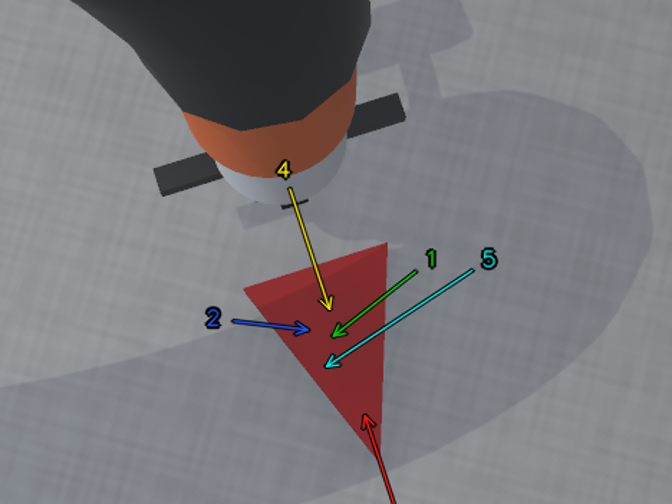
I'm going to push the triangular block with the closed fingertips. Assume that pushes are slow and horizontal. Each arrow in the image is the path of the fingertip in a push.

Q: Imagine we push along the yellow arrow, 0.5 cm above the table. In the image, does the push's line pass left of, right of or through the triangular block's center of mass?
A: Through it

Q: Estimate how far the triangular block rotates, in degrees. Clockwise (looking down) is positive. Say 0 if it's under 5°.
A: 0
